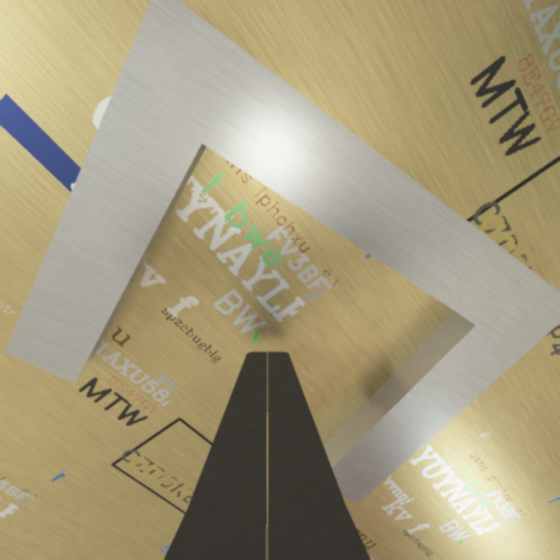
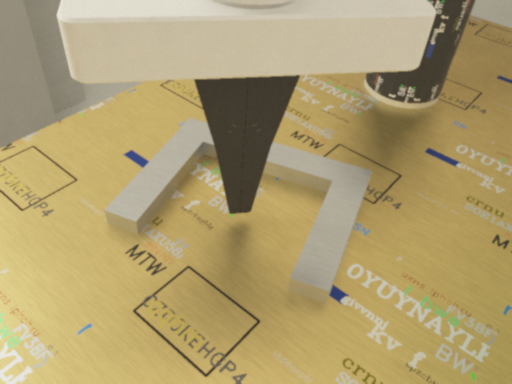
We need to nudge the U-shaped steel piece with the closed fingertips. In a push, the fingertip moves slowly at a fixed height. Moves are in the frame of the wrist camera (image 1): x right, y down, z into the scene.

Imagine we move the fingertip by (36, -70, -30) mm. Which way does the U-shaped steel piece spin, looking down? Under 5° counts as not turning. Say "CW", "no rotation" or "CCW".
no rotation

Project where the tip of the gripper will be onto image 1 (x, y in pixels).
(413, 94)

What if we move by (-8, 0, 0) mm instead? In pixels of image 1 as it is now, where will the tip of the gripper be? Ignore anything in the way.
(244, 357)

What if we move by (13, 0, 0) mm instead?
(307, 357)

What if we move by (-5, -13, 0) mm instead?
(251, 318)
